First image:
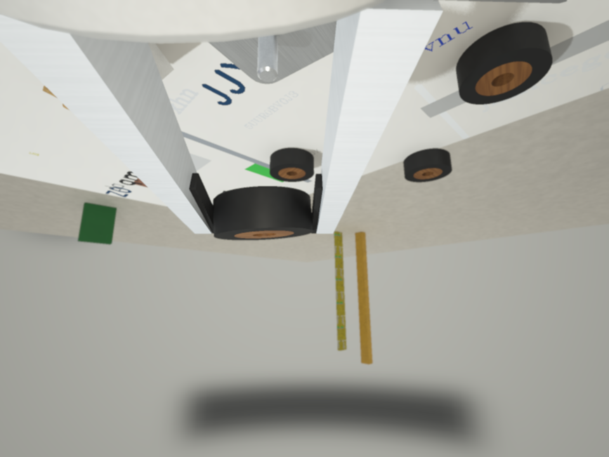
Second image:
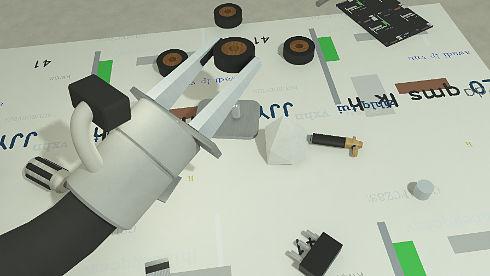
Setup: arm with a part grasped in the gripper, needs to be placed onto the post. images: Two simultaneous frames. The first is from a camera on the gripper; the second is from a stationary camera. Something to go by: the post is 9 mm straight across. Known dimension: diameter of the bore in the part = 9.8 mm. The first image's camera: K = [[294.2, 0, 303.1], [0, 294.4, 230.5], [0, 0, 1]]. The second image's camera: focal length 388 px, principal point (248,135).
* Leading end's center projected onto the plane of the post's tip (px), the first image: (265,81)

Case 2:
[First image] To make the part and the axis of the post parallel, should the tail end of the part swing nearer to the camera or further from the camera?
Nearer

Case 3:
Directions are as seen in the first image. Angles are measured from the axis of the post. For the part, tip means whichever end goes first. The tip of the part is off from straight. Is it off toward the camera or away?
toward
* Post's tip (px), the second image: (235,102)
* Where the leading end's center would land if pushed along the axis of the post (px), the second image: (238,101)
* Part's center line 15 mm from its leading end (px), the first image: (264,234)
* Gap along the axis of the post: 56 mm
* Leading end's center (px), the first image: (262,198)
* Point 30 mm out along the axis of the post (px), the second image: (233,82)
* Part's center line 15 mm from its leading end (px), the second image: (233,48)
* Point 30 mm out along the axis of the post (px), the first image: (265,137)

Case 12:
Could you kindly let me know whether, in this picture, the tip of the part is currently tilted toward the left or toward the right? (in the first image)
The tip is tilted toward the left.

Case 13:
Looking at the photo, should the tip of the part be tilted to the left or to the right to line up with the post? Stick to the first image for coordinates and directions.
To the right.
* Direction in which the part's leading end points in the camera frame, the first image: [-0.07, -0.99, 0.12]
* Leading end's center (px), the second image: (234,61)
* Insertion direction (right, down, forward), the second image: [0.04, 0.62, 0.79]
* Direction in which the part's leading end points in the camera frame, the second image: [0.02, 0.70, 0.71]
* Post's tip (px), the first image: (267,76)

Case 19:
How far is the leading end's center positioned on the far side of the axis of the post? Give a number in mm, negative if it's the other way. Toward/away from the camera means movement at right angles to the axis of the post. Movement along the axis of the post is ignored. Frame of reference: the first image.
+4

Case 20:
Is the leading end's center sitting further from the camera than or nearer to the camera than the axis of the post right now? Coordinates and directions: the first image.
Further

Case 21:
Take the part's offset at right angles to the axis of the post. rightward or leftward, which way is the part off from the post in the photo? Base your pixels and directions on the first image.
leftward
